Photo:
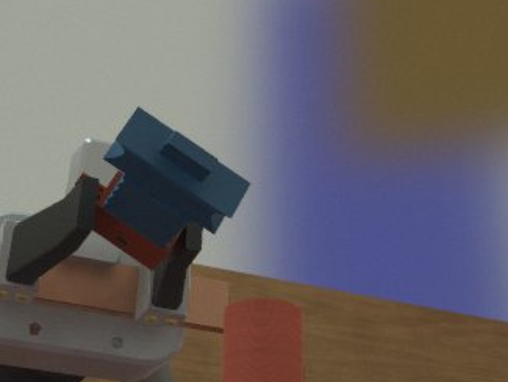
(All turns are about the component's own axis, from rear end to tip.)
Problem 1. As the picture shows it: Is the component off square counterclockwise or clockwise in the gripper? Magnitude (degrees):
25° clockwise
